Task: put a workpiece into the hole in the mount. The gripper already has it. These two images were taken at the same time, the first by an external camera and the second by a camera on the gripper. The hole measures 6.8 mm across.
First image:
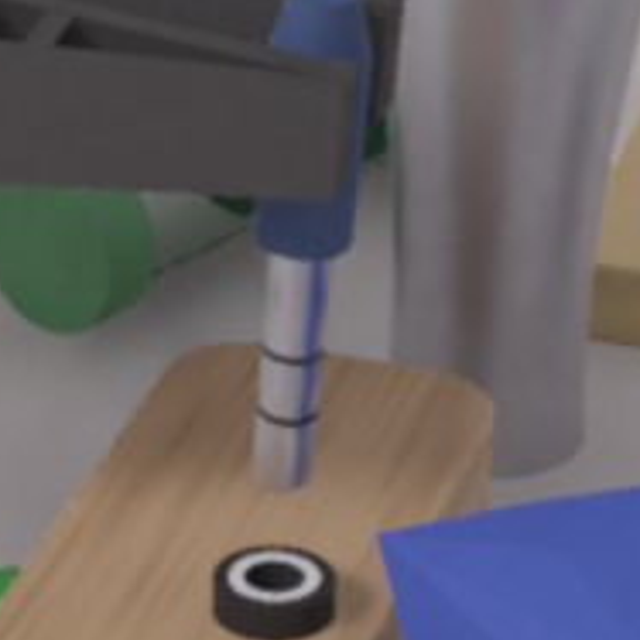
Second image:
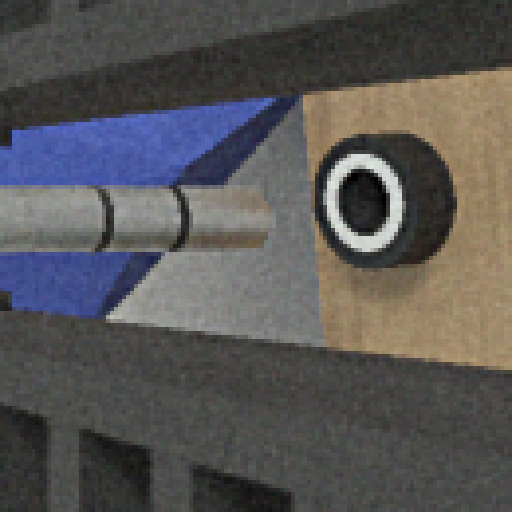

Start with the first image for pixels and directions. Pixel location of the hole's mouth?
(274, 576)

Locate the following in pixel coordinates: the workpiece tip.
(281, 480)

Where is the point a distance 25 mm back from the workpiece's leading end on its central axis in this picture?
(299, 277)

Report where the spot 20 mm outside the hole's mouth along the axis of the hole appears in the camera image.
(278, 410)

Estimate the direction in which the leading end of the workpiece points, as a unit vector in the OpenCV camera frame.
[-0.06, 0.77, 0.63]

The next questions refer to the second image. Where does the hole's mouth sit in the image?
(363, 202)

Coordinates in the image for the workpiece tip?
(258, 219)

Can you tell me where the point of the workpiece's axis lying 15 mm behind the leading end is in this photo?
(111, 219)

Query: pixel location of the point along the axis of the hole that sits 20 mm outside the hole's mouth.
(181, 220)

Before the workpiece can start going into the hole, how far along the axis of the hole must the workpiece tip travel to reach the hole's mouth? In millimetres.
11.5 mm

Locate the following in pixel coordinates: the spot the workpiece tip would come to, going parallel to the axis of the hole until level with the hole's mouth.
(361, 209)

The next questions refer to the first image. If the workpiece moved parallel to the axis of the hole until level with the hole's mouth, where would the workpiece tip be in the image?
(279, 574)

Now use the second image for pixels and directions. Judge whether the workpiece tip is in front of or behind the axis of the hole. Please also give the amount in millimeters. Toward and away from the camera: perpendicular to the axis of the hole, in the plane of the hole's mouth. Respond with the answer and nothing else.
0.3 mm behind

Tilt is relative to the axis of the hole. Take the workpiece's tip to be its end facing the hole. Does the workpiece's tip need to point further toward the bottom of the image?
No

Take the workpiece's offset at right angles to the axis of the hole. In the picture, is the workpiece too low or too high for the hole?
It's too low in the picture.

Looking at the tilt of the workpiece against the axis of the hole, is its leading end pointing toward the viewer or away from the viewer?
Toward

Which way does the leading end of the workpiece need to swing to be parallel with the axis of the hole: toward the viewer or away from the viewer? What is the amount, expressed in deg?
4.2 deg away
